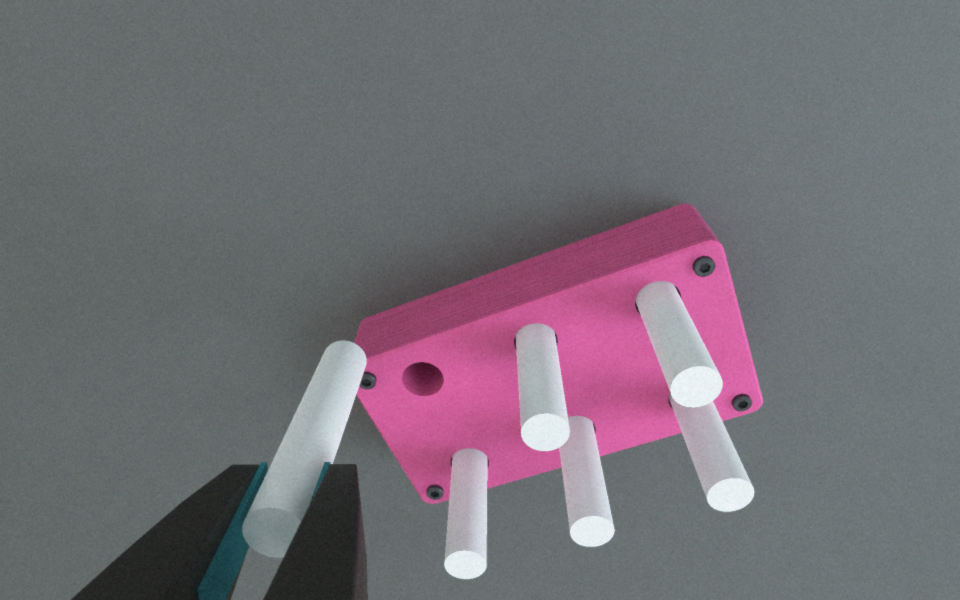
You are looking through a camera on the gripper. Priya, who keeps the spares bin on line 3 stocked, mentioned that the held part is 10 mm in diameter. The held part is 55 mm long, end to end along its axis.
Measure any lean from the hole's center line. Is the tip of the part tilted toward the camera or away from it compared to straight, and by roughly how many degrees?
Away from the camera, 5.7°
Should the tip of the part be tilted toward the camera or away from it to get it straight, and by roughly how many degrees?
Toward the camera, 5.7°
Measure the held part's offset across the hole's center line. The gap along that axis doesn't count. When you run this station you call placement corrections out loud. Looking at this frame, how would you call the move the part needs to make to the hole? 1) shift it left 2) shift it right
2
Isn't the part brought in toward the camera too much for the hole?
Yes
